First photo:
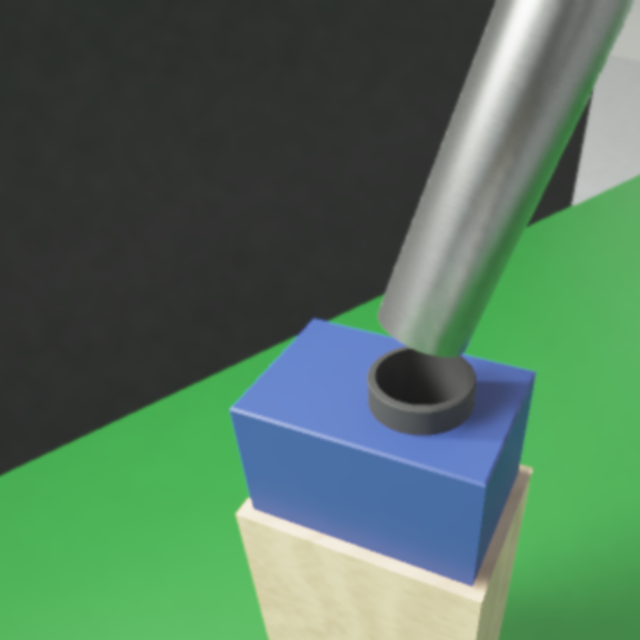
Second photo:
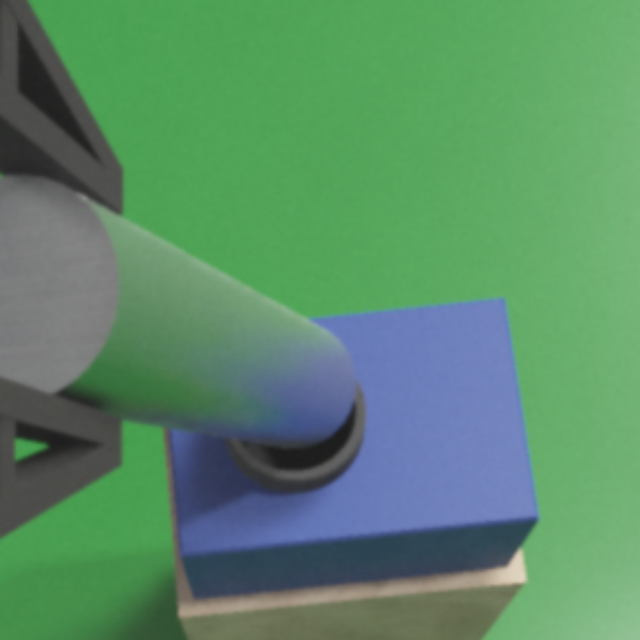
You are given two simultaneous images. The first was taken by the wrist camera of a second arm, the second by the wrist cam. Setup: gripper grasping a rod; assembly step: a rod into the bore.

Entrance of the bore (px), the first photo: (421, 375)
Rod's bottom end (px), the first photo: (422, 329)
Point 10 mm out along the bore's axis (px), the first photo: (422, 338)
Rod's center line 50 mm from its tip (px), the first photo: (531, 77)
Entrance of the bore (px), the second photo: (294, 411)
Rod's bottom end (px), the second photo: (294, 385)
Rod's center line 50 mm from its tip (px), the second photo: (195, 351)
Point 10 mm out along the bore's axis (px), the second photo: (294, 390)
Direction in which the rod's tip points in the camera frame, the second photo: [0.29, -0.04, 0.96]
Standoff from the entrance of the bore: 12.2 mm
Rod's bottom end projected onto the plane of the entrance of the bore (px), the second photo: (293, 411)
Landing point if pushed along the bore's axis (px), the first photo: (421, 375)
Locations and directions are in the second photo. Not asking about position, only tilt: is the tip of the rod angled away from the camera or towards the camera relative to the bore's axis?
Away
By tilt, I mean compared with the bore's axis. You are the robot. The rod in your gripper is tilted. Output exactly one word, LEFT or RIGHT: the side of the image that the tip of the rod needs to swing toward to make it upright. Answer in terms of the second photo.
LEFT
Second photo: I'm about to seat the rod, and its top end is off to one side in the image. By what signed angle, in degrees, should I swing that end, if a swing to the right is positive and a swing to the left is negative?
14.3°
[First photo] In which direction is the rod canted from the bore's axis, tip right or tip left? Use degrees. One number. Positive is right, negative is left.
-19.9
